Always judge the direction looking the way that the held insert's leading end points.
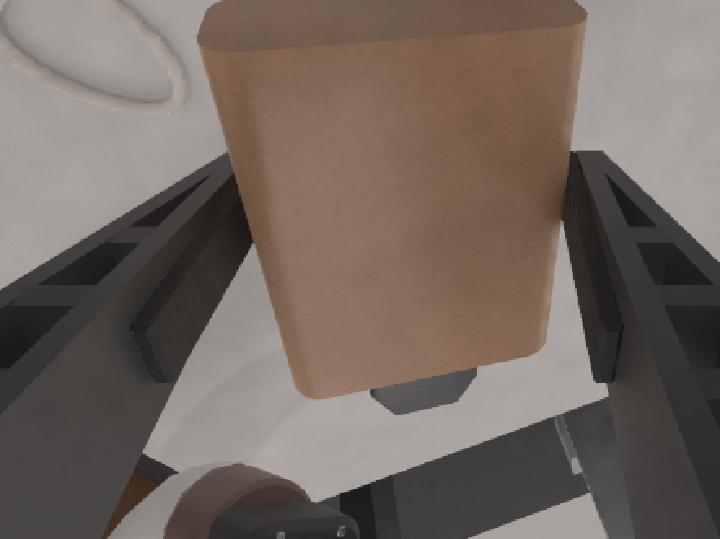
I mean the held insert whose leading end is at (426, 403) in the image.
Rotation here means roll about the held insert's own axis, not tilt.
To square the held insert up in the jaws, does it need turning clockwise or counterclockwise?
Clockwise
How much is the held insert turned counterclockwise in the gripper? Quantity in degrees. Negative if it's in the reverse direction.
15
